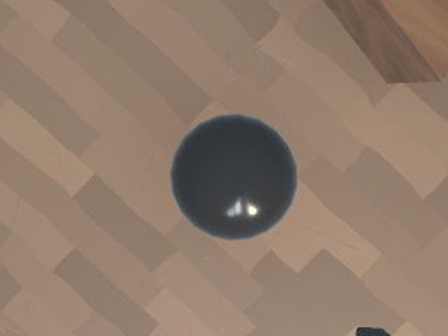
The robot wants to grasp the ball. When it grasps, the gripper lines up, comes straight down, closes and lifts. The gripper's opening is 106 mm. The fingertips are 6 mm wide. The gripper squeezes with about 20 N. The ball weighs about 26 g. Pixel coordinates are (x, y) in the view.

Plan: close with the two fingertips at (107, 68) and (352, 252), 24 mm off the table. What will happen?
It's held firmly, and lifts cleanly.
